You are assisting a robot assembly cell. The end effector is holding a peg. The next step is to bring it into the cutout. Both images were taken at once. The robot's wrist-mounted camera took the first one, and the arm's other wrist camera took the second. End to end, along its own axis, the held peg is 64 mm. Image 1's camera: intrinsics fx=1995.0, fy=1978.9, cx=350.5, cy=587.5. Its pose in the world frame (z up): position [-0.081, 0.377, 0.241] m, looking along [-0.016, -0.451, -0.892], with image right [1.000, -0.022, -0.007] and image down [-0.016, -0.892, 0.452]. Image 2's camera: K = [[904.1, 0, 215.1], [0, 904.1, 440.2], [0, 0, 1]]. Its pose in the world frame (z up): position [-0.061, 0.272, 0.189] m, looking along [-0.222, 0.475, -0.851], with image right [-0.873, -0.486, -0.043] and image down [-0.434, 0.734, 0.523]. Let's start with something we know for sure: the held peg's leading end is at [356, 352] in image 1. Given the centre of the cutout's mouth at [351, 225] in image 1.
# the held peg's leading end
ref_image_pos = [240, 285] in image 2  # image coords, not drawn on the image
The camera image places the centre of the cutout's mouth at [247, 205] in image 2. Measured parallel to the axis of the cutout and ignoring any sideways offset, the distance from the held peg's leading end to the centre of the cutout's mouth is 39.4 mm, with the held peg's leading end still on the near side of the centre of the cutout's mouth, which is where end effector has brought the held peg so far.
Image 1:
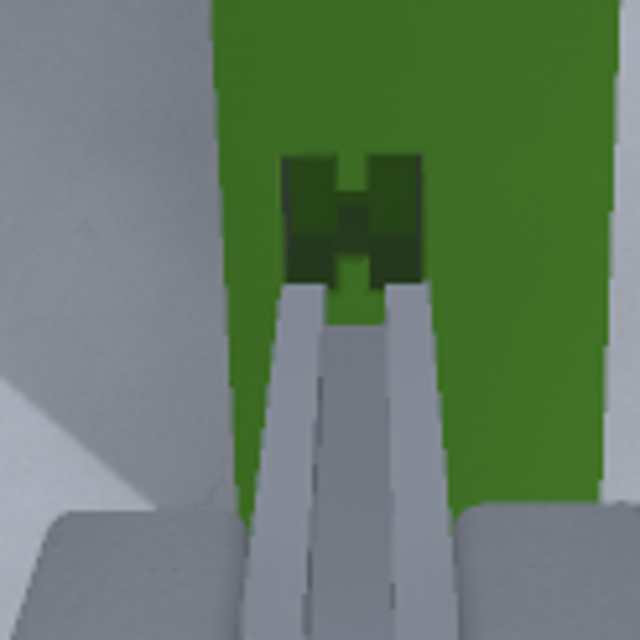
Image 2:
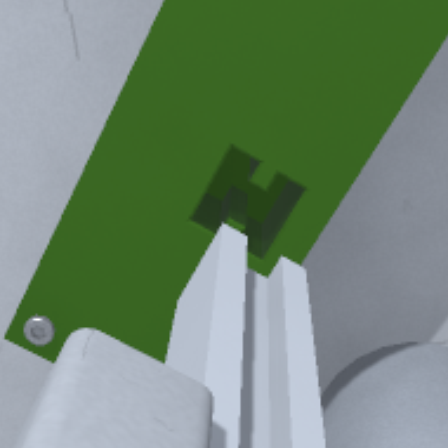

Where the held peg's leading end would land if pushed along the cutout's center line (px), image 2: [245, 201]
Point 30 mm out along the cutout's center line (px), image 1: [349, 315]
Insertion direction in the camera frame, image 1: [0.01, -0.45, 0.89]
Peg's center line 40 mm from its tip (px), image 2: [233, 431]

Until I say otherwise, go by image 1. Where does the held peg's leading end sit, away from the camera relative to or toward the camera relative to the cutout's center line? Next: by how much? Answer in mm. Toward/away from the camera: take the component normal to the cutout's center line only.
Away, 0.4 mm

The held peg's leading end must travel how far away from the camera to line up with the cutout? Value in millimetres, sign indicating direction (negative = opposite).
-0.4
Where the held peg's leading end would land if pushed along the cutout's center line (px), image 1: [358, 228]
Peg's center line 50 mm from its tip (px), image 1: [353, 602]
